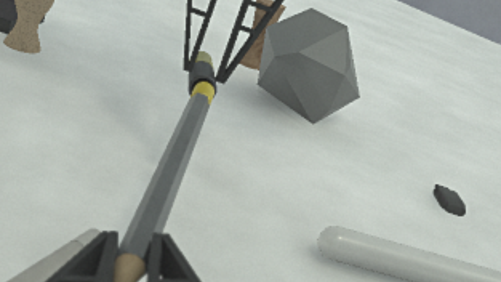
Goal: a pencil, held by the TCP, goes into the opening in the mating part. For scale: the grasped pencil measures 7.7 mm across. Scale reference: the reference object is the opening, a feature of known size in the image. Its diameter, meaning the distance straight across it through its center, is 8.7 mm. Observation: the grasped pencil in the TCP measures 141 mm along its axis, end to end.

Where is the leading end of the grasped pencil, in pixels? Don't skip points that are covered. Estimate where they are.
(204, 91)
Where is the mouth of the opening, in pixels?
(202, 89)
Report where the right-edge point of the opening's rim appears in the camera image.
(213, 89)
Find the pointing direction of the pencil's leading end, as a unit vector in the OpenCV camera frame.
[0.10, -0.32, 0.94]
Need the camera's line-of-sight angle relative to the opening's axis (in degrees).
11.5
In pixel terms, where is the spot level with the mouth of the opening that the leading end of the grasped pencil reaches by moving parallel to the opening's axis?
(203, 84)
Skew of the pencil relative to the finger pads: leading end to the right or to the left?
right
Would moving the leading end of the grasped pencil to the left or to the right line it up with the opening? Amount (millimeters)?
0.5 mm left
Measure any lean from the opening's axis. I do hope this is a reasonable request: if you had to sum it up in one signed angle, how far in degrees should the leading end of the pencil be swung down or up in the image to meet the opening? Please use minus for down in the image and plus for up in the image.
-5.1°
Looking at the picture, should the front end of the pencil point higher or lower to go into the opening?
lower
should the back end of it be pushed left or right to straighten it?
right
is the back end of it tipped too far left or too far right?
left
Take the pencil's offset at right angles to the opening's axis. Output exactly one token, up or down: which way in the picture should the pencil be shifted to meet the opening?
down
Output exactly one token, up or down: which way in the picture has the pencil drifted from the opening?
up
